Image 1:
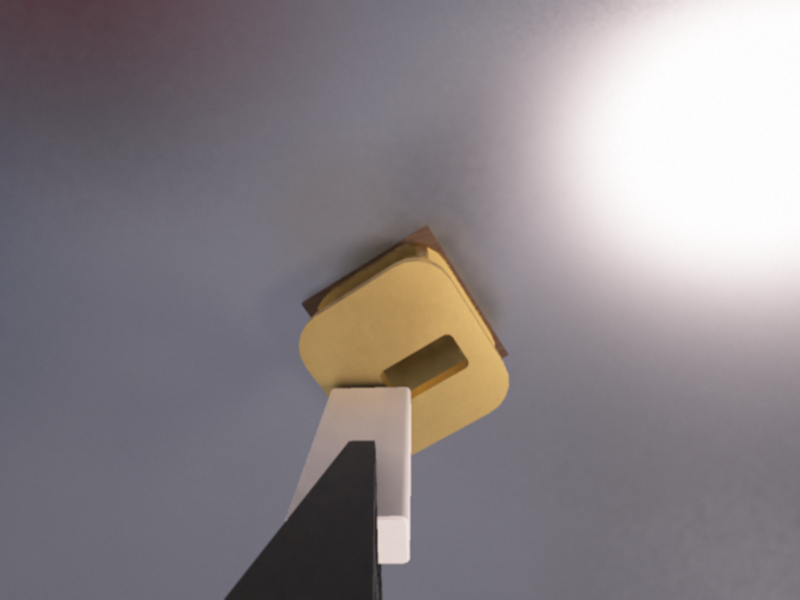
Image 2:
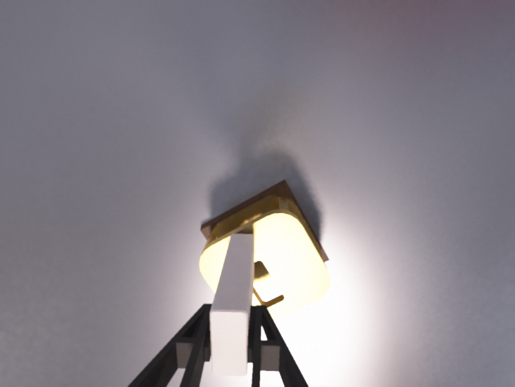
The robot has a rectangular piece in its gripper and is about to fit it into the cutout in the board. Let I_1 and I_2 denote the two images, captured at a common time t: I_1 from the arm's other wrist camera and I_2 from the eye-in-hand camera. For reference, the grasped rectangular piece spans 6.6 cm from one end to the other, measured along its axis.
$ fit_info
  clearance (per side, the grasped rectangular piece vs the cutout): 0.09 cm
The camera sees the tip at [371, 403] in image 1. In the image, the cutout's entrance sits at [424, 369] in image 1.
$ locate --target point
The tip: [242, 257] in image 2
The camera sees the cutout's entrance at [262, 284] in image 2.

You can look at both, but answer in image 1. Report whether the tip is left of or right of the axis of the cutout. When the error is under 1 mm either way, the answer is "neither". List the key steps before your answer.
Tip at [371, 403], cutout at [424, 369]
Gap along the axis ≈ 3.4 mm
Pushed straight in, it lands at [372, 399]
Its miss has a component of 49.9 px left
Scale that way ≈ 2.76 px/mm
Offset = 49.9 / 2.76 = 18.1 mm
Final answer: left
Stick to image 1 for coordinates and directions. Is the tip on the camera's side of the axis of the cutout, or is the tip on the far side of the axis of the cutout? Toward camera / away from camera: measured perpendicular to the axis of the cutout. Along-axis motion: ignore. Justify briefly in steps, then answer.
Image 1: tip at [371, 403], cutout at [424, 369]
Image 2: tip at [242, 257], cutout at [262, 284]
Let g be the gap along the axis, d the offset away from image 1's camera, and s the offset to the right in image 1
s ≈ -18.1 mm
In image 1 it looks 11.4 mm out along the axis: 0.41 g + 0.9 d + 0.11 s = 11.4
In image 2 it looks -14.5 mm out along the axis: 0.53 g - 0.09 d + 0.84 s = -14.5
Solving: g = 3.6 mm, d = 13.2 mm
Final answer: far side
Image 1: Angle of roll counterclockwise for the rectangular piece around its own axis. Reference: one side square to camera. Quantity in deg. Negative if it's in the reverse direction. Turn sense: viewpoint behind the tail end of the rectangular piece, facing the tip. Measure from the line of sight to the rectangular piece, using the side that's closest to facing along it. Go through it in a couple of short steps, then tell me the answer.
Across its tip, its midline runs from [333, 404] to [409, 403]
Square to the camera, that would run from [333, 397] to [408, 410]
So it's rolled about 12° counterclockwise
Final answer: +12
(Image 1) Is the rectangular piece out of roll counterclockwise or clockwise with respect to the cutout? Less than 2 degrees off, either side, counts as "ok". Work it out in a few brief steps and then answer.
Across its tip, its midline runs from [333, 404] to [409, 403]
Matched to the cutout, that would run from [340, 421] to [403, 385]
So it's rolled about 31° clockwise
Final answer: clockwise
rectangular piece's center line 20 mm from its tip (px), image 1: [366, 433]
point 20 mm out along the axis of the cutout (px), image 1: [425, 395]
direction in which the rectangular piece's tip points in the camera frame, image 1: [0.03, -0.28, 0.96]
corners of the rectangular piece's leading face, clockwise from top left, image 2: [231, 234], [253, 234], [253, 279], [231, 278]
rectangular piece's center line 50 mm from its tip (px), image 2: [233, 315]
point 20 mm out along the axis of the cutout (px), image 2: [262, 306]
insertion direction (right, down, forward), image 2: [0.03, -0.28, 0.96]
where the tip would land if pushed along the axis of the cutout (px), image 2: [243, 254]
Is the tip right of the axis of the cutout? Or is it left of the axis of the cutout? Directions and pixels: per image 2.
left
